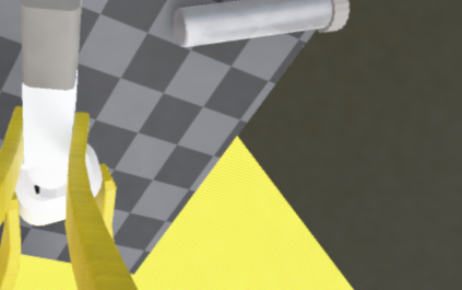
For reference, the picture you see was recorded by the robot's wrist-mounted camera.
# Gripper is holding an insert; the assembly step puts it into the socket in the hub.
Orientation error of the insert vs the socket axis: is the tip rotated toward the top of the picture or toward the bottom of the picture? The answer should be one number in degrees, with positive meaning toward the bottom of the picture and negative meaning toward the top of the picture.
27
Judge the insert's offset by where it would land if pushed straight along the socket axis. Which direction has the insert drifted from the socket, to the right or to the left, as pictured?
It has drifted to the right.
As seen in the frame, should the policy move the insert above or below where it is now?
Above
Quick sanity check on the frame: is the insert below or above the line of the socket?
Below
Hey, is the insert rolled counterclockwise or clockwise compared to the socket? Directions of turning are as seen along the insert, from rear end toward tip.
clockwise
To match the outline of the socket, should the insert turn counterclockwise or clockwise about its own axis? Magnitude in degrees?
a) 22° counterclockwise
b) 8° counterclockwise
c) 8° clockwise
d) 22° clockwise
a
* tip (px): (48, 194)
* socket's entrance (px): (43, 187)
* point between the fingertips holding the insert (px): (52, 122)
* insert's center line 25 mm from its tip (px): (50, 118)
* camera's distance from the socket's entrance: 13.9 cm
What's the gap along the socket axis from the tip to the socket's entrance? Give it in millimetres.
Unclear when looking along the axis: probably 0 to 12 mm. A side view would help.
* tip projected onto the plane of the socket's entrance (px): (47, 199)
